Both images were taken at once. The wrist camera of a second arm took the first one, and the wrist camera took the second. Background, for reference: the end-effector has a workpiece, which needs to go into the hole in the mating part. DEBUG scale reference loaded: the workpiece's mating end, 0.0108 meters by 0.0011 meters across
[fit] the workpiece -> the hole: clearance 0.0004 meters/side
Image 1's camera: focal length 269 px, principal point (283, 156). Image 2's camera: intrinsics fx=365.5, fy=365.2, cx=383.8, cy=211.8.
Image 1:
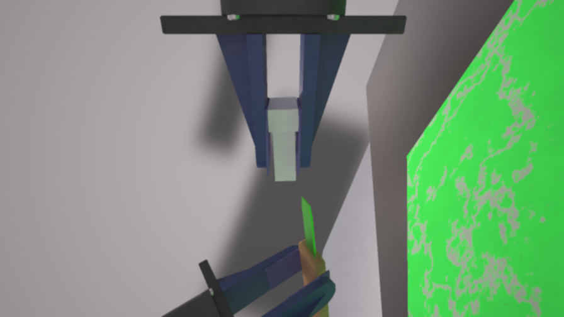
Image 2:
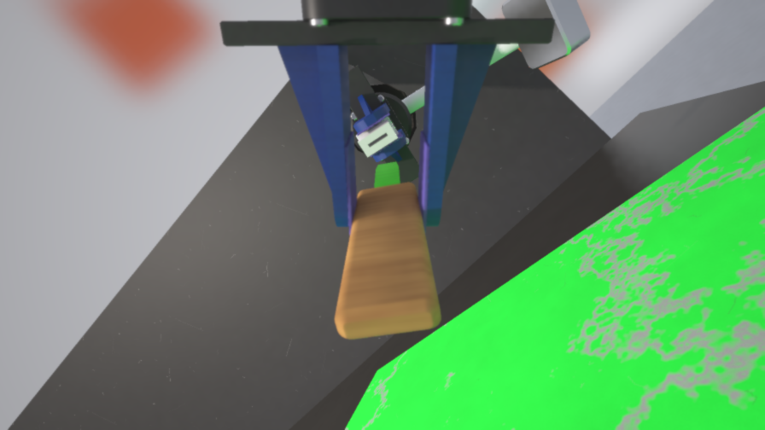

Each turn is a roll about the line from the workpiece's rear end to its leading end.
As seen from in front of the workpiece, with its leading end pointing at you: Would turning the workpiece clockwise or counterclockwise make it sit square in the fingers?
Counterclockwise
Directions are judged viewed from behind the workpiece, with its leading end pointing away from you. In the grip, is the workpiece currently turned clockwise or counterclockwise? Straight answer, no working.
Counterclockwise
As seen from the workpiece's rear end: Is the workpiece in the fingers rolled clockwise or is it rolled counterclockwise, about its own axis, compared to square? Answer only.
Counterclockwise
